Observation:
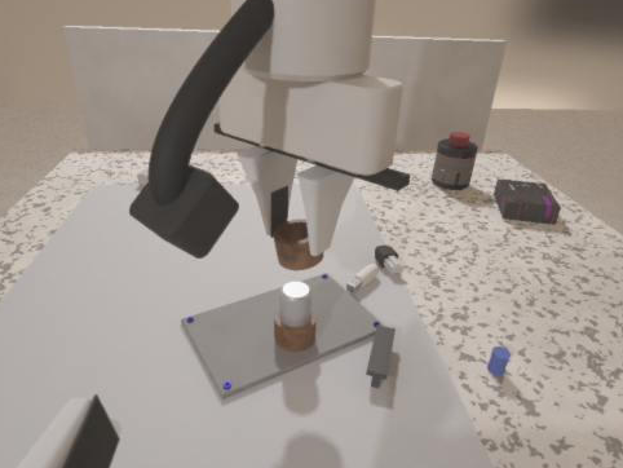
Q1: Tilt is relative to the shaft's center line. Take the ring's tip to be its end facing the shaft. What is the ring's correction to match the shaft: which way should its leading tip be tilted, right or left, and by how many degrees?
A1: Left, 9 degrees
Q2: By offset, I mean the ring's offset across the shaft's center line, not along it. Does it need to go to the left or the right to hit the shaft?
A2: left
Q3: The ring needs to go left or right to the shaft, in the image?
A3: Left
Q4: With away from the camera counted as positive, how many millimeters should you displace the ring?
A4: 2 mm
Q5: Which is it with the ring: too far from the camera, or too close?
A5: Too close to the camera, 2 mm.
